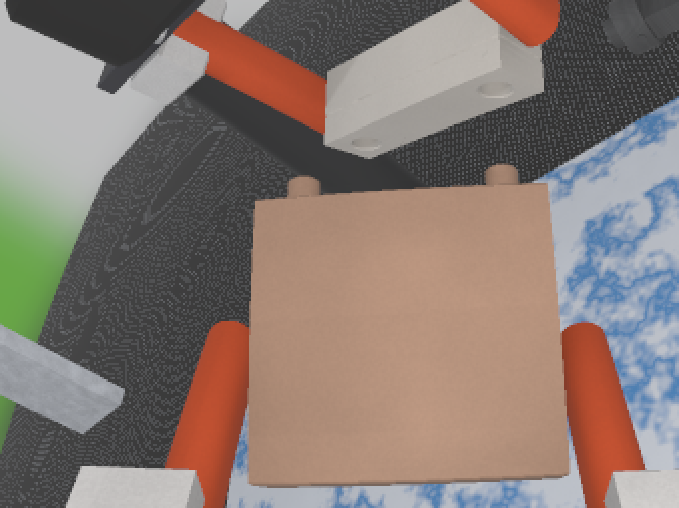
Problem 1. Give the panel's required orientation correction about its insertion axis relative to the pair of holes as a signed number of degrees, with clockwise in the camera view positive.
-41.2°
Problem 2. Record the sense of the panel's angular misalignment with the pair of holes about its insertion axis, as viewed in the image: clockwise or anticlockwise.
clockwise
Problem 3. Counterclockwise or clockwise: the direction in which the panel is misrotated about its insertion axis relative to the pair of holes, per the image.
clockwise
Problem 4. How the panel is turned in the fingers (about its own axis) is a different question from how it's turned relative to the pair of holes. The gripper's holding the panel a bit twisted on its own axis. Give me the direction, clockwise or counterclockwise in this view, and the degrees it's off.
Counterclockwise, 4.8°
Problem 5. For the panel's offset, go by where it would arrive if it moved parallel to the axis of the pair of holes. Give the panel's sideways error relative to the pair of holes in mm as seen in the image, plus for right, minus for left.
-6 mm
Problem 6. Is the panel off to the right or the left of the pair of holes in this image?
The left
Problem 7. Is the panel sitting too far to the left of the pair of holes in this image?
Yes
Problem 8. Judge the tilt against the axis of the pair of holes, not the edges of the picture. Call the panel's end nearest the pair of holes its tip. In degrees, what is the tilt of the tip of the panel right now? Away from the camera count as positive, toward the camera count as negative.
+6.5°
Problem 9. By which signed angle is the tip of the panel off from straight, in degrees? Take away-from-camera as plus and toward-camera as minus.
+6.5°
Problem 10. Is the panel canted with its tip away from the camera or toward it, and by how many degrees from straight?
Tip away from the camera, 6.5°
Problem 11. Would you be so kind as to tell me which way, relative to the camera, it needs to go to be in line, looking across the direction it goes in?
Away from the camera
